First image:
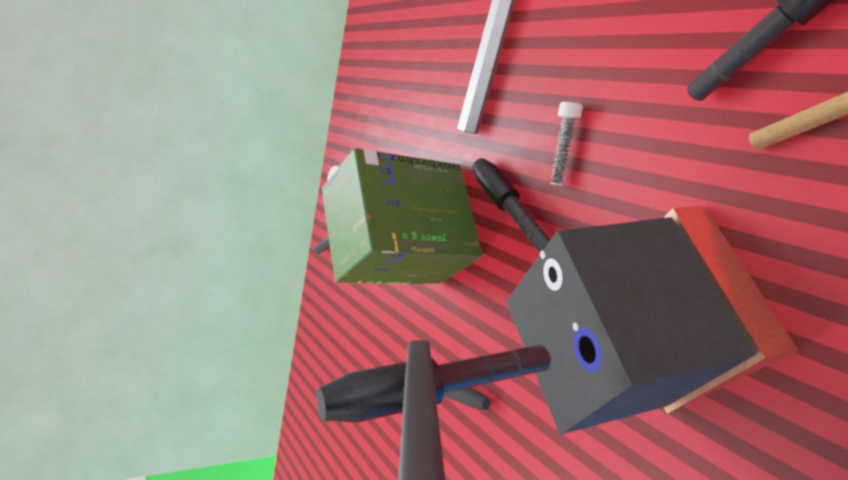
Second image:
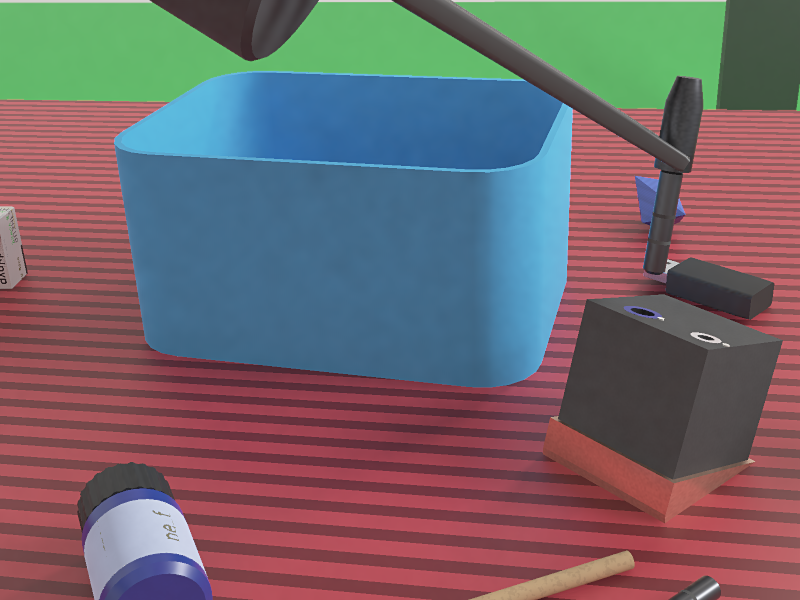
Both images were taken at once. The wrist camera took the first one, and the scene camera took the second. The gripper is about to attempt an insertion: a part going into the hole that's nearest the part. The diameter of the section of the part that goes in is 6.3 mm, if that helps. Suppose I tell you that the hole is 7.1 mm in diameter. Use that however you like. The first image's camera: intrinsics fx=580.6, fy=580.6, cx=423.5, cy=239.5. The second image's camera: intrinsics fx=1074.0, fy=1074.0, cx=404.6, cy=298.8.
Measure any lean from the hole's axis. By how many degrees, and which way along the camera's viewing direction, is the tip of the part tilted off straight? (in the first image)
5° away from the camera
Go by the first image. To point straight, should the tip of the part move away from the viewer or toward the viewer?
toward
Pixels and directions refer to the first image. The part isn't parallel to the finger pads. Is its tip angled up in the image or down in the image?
down
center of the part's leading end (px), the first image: (545, 357)
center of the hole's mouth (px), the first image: (587, 349)
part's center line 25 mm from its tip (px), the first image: (453, 376)
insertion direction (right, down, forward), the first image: [0.93, -0.11, 0.35]
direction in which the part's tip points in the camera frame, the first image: [0.90, -0.09, 0.42]
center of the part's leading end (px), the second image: (653, 272)
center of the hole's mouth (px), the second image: (642, 312)
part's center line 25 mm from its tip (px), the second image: (669, 186)
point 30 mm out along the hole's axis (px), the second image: (668, 211)
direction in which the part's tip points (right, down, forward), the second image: [-0.11, 0.95, 0.30]
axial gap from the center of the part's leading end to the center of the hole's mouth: 12.0 mm
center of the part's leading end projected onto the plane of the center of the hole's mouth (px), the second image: (643, 312)
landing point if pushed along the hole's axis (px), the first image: (586, 348)
